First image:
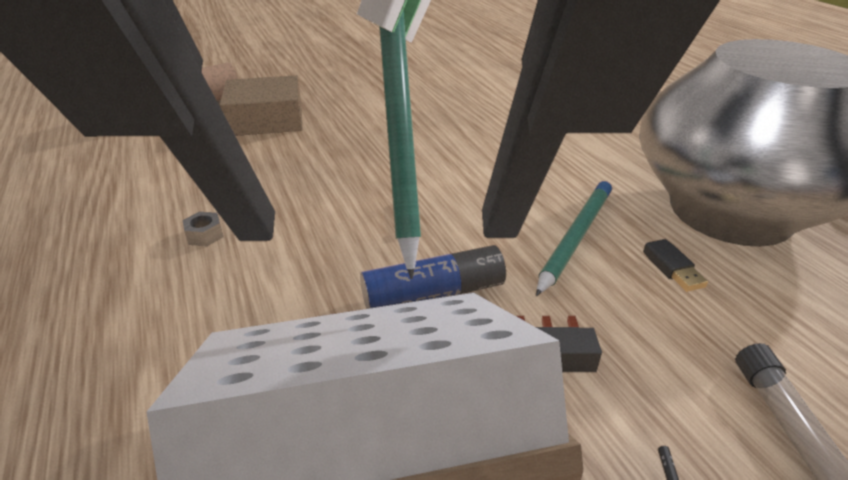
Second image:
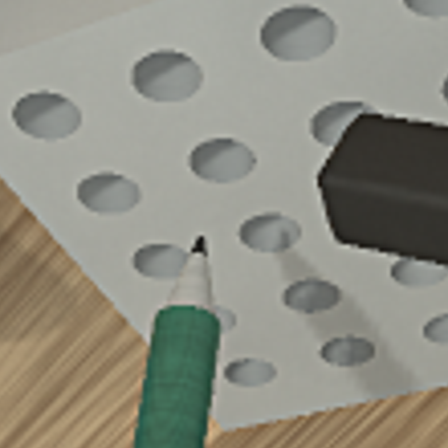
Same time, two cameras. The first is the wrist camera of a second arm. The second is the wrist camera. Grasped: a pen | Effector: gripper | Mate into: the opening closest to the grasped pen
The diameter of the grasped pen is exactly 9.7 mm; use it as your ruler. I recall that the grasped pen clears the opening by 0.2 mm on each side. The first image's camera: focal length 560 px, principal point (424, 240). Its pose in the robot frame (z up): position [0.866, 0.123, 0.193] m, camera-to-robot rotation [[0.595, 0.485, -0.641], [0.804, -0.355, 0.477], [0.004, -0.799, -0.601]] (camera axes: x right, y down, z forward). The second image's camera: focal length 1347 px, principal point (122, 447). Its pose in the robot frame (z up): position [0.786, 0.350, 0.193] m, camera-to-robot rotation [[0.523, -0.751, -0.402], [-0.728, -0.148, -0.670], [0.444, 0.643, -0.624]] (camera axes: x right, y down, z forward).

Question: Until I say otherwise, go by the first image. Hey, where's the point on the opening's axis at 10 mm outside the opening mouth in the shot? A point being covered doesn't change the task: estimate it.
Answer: (410, 292)
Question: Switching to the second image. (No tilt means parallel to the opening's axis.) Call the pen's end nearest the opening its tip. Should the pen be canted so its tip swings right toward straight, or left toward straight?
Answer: Left
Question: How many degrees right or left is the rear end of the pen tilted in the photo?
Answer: 6° left.
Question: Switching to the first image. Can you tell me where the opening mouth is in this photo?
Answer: (413, 319)
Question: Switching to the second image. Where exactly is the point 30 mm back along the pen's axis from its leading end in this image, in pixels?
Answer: (173, 413)
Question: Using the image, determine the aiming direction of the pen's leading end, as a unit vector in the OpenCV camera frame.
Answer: [0.15, -0.87, 0.47]
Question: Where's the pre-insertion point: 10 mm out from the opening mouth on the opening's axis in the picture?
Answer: (221, 213)
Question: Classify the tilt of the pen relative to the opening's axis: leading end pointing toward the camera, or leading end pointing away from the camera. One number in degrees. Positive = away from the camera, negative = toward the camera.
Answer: 1
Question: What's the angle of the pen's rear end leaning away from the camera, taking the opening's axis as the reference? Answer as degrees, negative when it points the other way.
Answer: -1
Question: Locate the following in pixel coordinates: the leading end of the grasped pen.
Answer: (201, 238)
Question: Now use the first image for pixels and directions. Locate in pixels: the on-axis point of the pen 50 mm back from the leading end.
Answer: (401, 146)
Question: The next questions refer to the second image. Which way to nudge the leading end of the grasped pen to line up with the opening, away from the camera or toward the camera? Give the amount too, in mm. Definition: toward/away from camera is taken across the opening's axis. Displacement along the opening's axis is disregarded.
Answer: 0 mm
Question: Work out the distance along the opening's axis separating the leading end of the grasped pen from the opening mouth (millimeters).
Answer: 15 mm
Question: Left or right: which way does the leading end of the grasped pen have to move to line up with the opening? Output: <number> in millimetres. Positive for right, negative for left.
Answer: 3
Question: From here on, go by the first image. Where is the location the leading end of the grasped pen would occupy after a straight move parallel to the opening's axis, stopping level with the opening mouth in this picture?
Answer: (416, 317)
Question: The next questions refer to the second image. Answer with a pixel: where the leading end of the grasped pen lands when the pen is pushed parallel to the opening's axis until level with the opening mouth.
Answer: (203, 159)
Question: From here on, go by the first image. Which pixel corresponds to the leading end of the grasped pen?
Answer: (411, 279)
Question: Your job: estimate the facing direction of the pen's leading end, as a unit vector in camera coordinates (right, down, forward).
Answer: [0.08, 1.00, -0.02]
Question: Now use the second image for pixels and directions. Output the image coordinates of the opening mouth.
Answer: (222, 161)
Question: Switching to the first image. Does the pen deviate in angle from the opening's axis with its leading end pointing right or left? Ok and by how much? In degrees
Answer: Left, 2°
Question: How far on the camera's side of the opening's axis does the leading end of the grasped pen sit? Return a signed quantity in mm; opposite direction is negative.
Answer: -3
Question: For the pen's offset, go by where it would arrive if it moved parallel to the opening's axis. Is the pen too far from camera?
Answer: Yes
